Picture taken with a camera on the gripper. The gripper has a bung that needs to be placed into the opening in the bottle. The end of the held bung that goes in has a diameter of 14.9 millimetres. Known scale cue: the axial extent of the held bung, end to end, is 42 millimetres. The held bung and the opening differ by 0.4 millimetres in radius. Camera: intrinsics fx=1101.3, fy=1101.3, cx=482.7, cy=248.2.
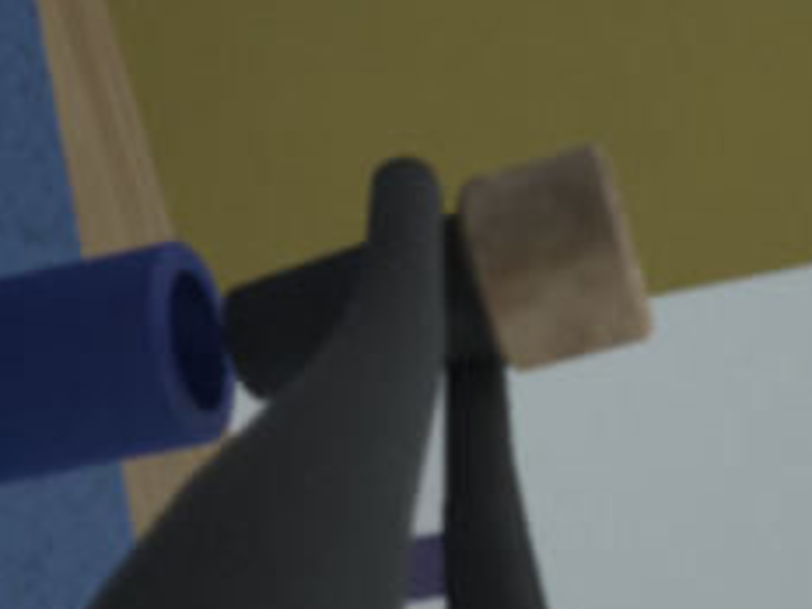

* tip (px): [248, 344]
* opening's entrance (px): [198, 340]
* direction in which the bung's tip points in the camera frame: [-0.95, 0.27, 0.14]
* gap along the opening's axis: 5.0 mm
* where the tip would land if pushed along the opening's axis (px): [204, 353]
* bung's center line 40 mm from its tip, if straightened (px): [618, 269]
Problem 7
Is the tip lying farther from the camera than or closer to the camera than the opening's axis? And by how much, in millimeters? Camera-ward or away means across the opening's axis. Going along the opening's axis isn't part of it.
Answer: farther, 0.9 mm
